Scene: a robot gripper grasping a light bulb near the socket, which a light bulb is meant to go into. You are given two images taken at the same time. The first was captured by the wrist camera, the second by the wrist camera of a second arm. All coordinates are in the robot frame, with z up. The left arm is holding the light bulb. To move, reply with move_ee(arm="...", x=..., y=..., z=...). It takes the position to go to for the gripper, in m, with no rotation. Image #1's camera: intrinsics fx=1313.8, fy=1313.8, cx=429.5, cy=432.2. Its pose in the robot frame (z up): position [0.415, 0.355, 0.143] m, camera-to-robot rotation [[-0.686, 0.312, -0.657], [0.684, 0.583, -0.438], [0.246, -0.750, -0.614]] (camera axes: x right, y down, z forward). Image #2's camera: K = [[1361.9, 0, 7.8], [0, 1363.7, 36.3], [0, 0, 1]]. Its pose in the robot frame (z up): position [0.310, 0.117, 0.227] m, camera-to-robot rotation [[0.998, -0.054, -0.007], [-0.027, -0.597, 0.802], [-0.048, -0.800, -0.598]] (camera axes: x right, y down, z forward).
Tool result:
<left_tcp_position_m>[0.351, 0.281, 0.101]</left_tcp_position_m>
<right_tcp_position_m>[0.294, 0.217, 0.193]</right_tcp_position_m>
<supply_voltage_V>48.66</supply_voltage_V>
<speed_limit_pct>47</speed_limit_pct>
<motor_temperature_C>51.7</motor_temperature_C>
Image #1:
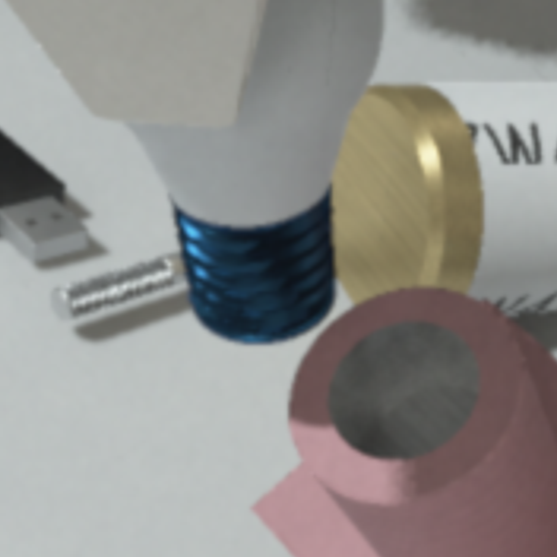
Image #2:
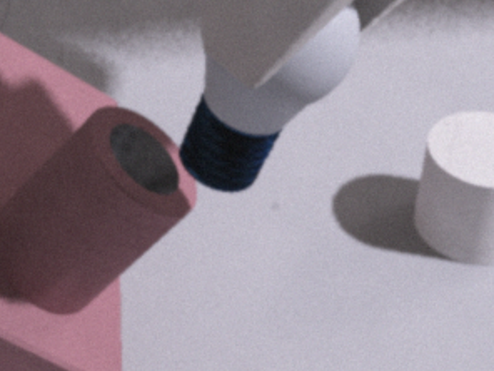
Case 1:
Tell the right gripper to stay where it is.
move_ee(arm="right", x=0.294, y=0.217, z=0.193)

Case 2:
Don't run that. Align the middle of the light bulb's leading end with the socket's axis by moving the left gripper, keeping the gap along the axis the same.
move_ee(arm="left", x=0.348, y=0.291, z=0.104)

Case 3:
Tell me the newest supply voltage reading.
48.66 V
